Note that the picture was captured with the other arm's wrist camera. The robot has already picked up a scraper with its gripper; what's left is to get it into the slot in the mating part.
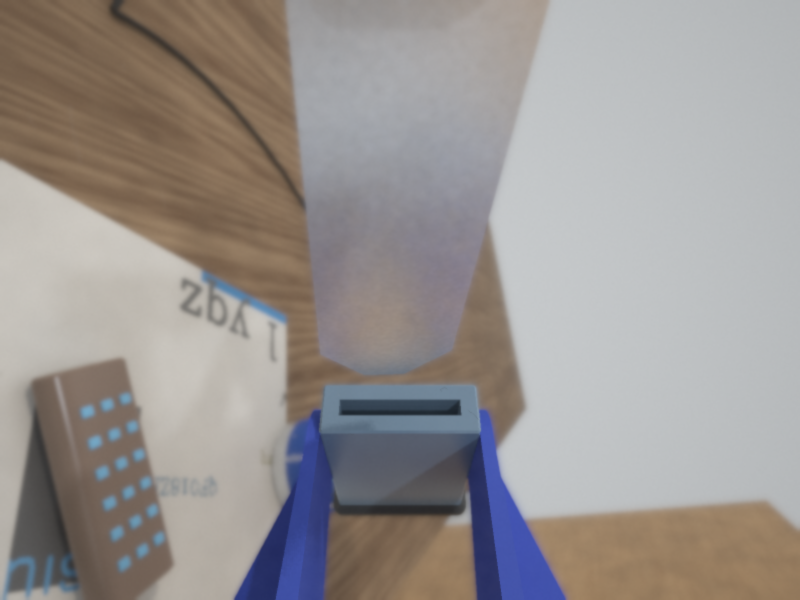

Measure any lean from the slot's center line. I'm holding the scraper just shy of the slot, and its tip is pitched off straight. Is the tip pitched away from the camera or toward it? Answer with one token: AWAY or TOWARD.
AWAY
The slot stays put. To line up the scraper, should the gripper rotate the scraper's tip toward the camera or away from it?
Rotate the tip 2° toward the camera.
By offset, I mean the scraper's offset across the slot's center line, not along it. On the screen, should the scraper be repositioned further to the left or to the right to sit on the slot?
It should be repositioned further to the right.
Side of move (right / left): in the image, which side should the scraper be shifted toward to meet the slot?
Right
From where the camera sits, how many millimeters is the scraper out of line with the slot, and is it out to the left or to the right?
2.5 mm, to the left
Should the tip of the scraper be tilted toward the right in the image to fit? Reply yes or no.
yes
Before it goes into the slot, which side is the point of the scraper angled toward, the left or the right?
It's angled toward the left.
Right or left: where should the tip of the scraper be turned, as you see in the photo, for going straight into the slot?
right
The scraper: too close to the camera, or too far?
Too far
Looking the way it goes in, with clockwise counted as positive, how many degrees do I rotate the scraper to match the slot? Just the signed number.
+4
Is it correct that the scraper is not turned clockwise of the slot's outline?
Yes
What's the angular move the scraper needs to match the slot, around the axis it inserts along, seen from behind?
4 degrees clockwise
